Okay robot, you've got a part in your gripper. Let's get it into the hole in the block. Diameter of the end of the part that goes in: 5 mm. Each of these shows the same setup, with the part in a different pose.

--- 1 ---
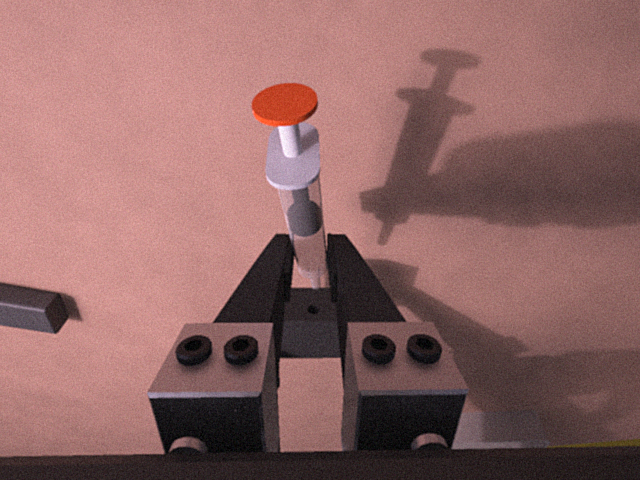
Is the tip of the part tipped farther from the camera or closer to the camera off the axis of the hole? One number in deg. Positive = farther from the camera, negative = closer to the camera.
13

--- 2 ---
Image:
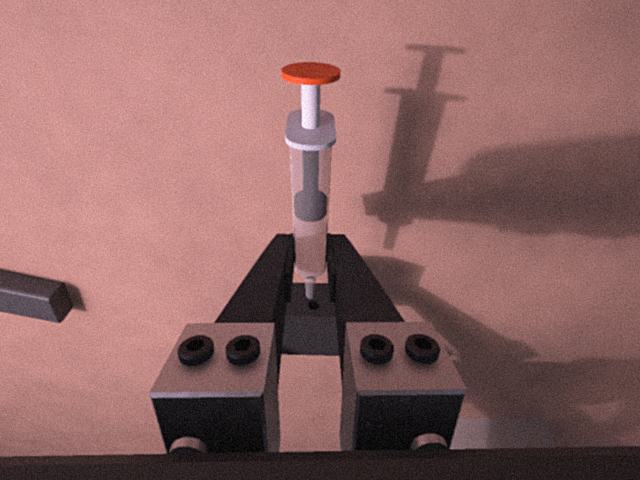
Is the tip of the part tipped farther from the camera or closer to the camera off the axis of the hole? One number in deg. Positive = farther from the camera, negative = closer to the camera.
0

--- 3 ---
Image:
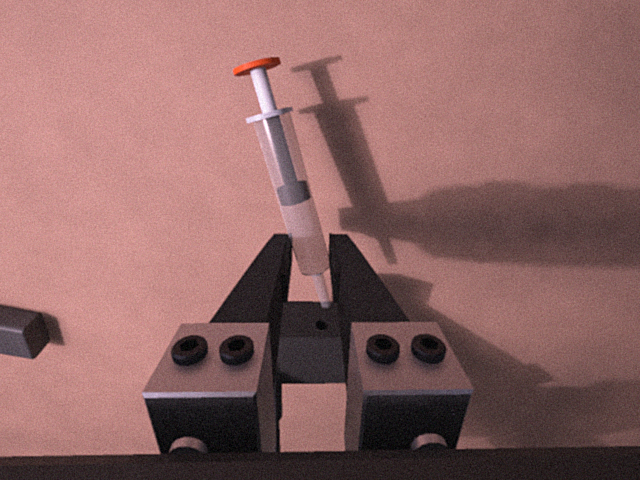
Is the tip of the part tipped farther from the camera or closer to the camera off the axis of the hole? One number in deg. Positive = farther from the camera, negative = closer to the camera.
-13

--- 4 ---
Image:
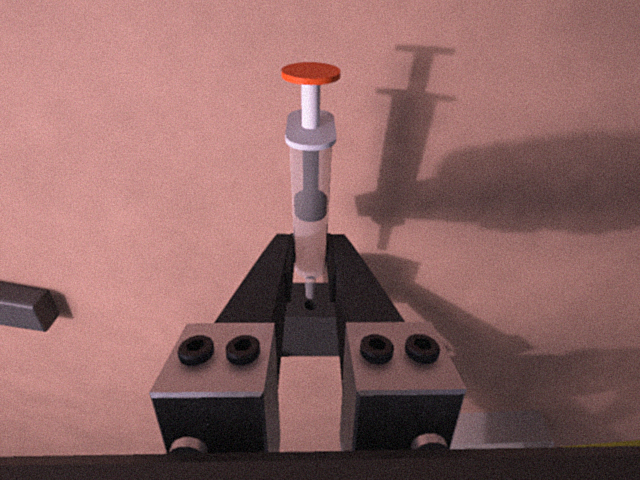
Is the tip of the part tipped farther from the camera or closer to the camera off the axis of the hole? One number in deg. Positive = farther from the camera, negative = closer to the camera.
0

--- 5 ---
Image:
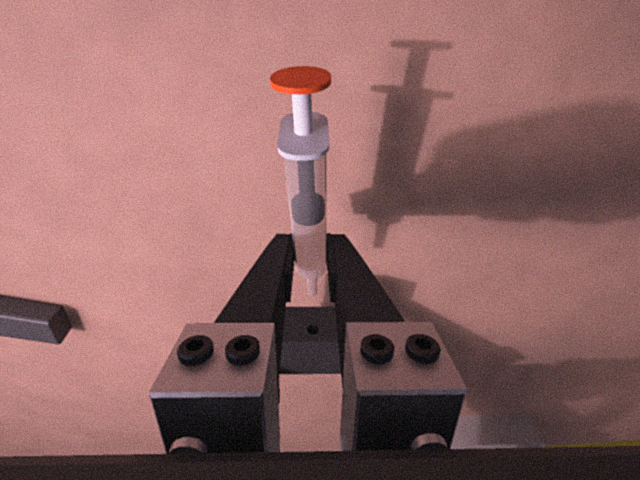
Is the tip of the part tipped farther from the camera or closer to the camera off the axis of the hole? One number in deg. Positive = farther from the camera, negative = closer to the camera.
2

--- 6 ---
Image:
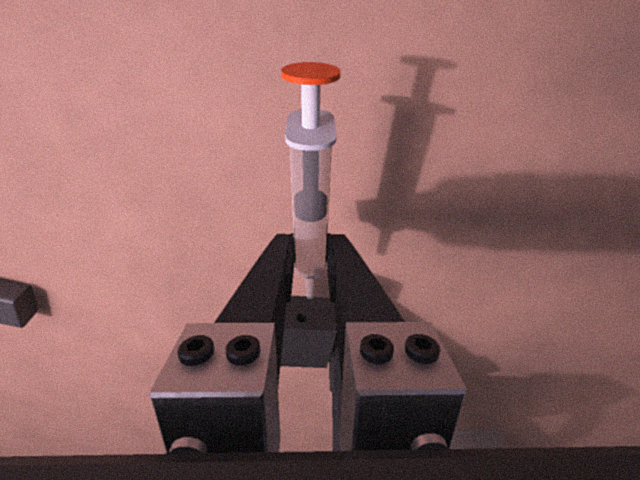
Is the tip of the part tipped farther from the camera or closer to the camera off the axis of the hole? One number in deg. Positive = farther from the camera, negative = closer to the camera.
3
